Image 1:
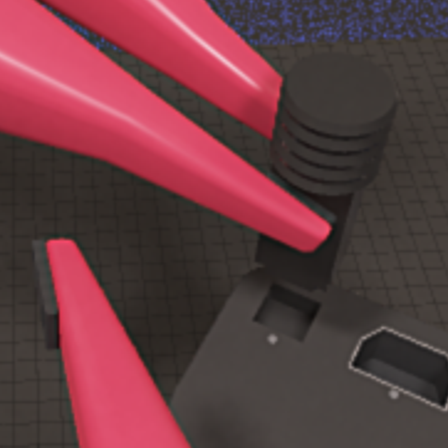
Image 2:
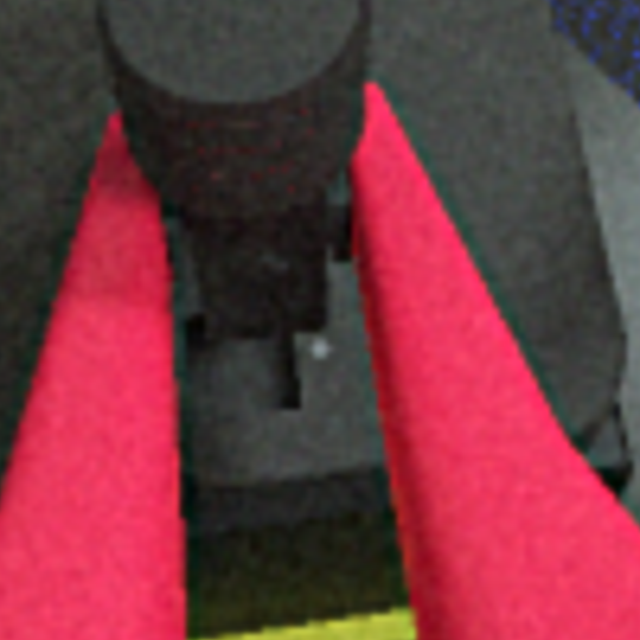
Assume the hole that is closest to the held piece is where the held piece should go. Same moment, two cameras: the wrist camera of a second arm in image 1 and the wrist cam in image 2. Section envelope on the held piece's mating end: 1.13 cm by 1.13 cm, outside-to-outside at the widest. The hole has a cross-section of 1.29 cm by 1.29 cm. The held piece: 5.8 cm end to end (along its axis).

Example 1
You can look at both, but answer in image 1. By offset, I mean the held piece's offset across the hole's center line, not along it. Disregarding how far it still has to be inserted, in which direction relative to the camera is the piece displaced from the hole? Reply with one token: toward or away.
toward
